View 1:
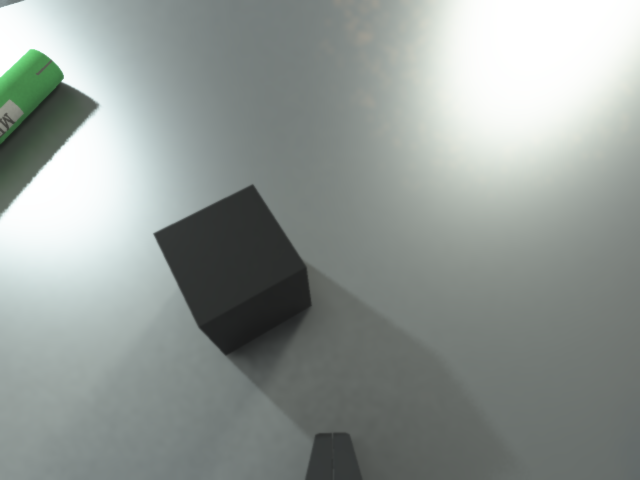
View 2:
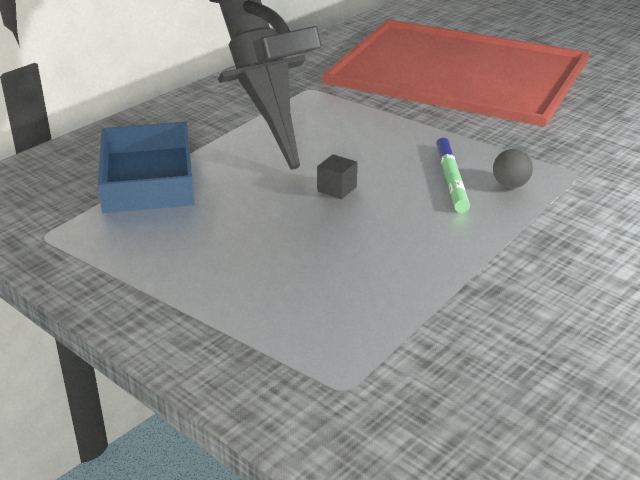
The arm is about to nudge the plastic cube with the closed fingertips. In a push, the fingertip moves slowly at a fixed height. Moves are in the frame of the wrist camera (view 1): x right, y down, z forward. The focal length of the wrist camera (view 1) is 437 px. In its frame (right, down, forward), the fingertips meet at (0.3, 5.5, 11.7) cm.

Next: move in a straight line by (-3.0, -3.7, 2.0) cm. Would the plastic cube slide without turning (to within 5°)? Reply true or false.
false

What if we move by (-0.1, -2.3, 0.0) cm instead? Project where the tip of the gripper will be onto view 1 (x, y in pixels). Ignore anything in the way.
(328, 357)

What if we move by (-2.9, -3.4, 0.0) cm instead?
(223, 316)
